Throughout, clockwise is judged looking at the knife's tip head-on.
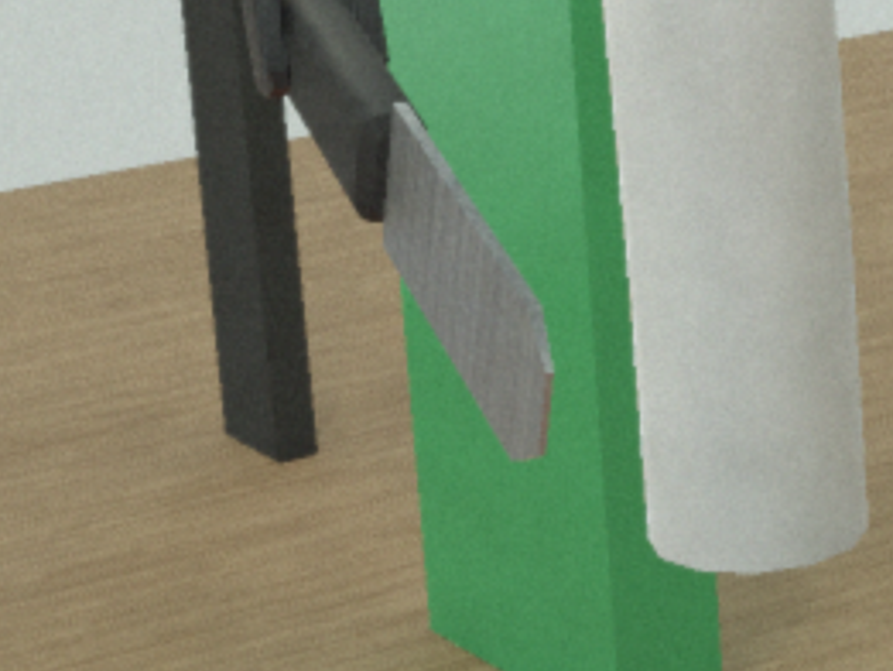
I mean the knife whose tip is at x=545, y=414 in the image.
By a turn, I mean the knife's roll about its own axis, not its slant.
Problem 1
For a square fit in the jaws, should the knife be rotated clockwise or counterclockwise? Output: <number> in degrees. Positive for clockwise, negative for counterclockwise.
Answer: -7
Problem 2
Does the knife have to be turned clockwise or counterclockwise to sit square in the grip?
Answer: counterclockwise
